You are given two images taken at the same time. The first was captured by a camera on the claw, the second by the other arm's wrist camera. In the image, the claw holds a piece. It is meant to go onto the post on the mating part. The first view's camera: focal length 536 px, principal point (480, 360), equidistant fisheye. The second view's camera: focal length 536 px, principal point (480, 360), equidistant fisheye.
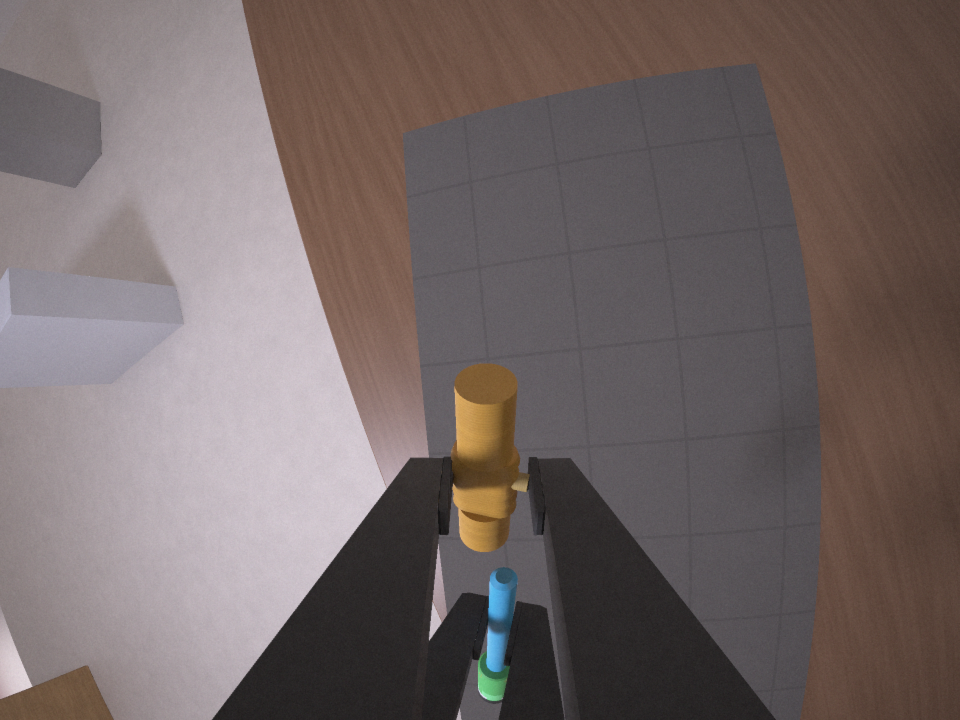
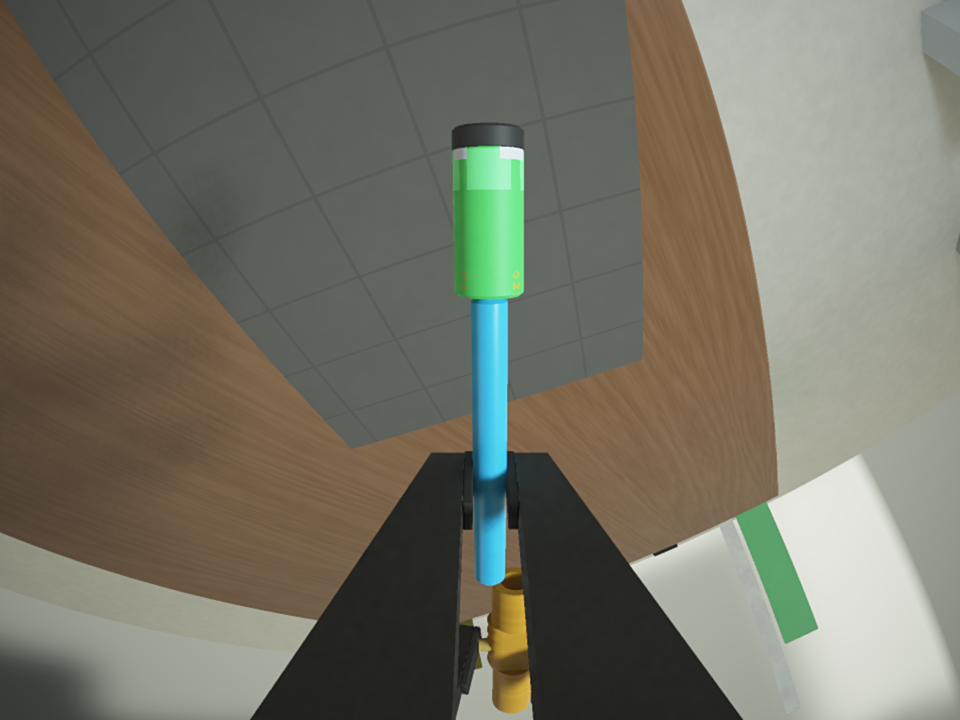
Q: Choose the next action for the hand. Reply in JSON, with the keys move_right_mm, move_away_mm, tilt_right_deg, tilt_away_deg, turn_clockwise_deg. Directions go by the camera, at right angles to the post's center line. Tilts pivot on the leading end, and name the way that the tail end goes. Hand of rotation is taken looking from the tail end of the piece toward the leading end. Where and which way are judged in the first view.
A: {"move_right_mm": 5.4, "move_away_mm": -8.7, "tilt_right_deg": 0, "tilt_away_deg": 1, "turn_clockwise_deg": 0}
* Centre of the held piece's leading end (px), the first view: (484, 531)
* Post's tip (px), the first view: (504, 576)
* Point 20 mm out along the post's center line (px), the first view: (507, 532)
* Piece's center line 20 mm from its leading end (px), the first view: (484, 482)
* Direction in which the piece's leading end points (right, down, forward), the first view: [0.00, 0.78, 0.62]
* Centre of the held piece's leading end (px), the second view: (515, 580)
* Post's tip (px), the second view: (489, 579)
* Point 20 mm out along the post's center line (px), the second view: (489, 638)
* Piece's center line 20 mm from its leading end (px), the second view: (513, 635)
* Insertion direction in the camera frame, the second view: [-0.01, -0.96, -0.27]
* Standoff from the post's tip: 7 mm
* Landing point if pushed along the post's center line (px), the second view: (516, 559)
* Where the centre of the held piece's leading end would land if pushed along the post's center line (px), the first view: (484, 546)
